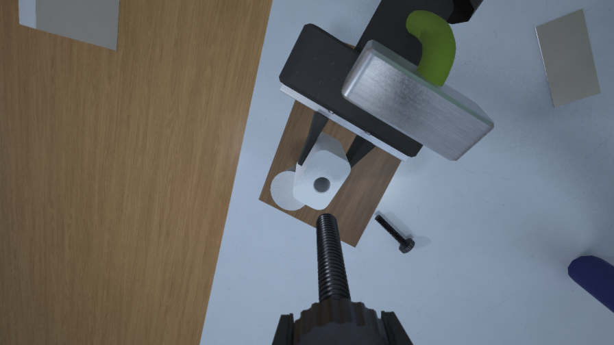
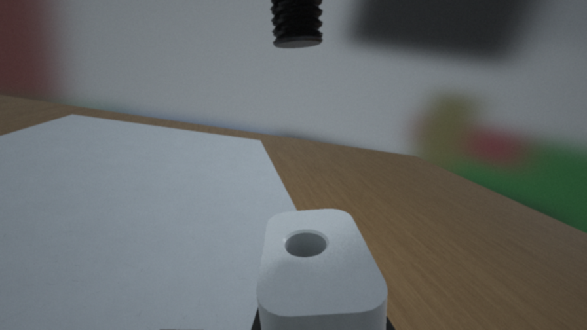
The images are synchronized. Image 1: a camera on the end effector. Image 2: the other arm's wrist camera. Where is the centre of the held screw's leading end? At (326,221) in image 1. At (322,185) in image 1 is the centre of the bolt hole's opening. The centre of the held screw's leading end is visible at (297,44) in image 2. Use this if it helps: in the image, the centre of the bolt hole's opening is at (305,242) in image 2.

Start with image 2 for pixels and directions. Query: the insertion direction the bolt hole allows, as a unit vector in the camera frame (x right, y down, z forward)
[0.08, 0.95, 0.29]
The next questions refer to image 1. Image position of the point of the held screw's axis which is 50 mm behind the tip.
(333,289)
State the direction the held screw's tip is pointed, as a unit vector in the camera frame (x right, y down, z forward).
[0.04, -0.35, 0.94]
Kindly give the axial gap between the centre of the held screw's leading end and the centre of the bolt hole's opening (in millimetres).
54.8 mm
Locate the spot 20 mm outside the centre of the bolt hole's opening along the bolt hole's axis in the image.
(323,197)
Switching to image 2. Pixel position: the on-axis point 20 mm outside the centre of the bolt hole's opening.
(301,181)
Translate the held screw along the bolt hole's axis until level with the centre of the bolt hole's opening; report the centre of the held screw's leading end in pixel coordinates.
(310,245)
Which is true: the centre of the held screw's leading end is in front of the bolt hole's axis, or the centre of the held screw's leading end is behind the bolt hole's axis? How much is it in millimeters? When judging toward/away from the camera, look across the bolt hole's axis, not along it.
in front, 2.0 mm
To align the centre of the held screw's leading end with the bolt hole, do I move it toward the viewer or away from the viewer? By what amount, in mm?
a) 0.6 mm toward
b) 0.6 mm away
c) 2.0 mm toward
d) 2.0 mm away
d
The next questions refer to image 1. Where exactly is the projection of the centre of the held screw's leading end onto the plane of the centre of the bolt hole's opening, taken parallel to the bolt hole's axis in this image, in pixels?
(321,182)
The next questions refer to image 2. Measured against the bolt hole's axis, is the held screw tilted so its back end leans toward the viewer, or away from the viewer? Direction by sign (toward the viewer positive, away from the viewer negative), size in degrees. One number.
2
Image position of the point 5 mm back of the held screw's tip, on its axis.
(296,20)
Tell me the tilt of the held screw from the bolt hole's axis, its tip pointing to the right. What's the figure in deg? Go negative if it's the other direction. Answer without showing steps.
-1
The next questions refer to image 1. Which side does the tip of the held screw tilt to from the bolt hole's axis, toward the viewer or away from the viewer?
away
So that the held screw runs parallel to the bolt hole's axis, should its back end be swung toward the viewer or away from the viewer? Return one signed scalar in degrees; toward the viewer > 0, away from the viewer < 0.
-2
